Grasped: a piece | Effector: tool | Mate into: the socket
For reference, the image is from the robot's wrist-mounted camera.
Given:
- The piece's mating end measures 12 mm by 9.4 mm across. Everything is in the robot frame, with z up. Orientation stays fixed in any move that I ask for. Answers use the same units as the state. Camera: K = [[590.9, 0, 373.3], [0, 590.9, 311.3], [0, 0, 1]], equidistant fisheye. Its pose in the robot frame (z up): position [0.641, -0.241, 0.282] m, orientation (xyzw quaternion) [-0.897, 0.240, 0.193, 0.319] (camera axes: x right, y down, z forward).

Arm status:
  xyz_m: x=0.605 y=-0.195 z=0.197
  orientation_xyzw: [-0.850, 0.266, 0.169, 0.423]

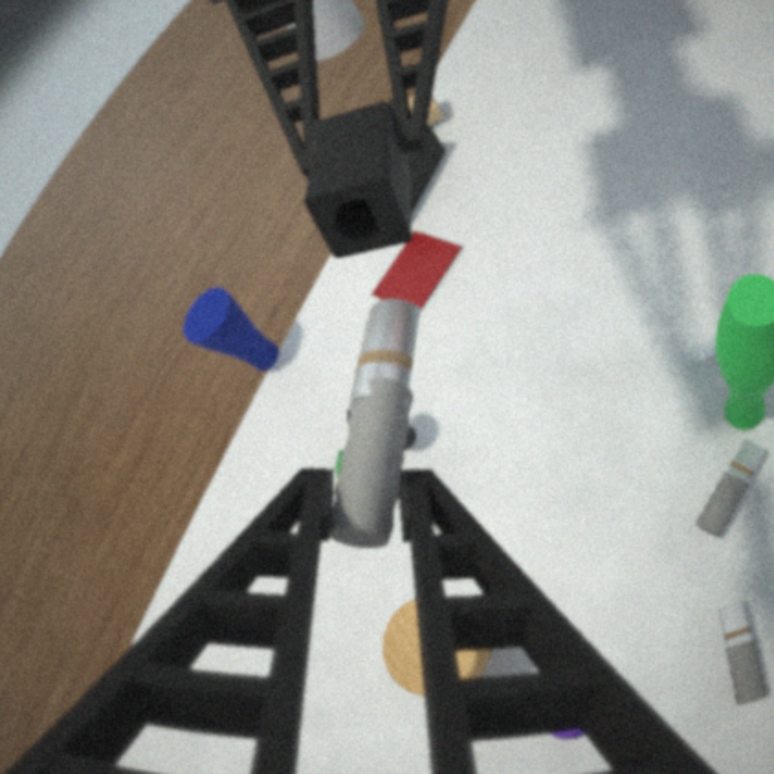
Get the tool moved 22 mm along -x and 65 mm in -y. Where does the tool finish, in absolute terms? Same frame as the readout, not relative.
x=0.583 y=-0.260 z=0.197

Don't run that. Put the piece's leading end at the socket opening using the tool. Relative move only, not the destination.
x=0.003 y=0.025 z=0.005
